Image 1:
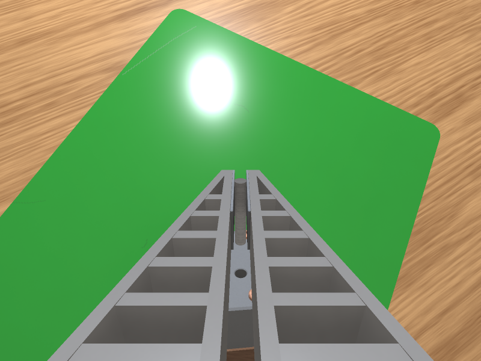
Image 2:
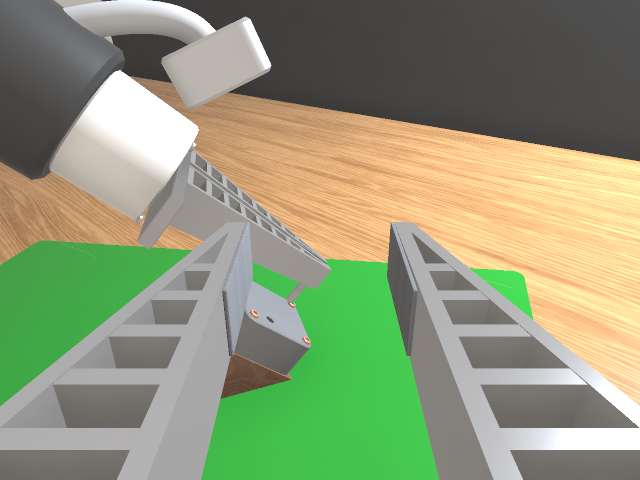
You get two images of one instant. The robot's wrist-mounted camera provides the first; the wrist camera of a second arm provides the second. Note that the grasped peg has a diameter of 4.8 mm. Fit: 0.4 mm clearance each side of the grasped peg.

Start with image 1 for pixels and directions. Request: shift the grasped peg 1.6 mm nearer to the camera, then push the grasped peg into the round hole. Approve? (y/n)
Yes. It's already straight, so go ahead.
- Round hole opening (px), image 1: [240, 272]
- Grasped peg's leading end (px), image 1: [240, 241]
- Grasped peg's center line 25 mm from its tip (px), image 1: [240, 191]
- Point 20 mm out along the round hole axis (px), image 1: [240, 237]
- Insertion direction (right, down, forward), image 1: [0.00, 0.90, 0.44]
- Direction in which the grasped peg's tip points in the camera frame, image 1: [0.00, 0.90, 0.44]
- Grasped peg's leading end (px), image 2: [288, 300]
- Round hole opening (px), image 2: [270, 319]
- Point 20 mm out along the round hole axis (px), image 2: [290, 295]
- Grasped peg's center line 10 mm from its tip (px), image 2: [299, 288]
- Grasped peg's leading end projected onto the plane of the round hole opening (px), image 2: [272, 320]
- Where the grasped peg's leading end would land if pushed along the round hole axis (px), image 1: [240, 270]

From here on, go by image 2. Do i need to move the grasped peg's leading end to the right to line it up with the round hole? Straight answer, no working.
No
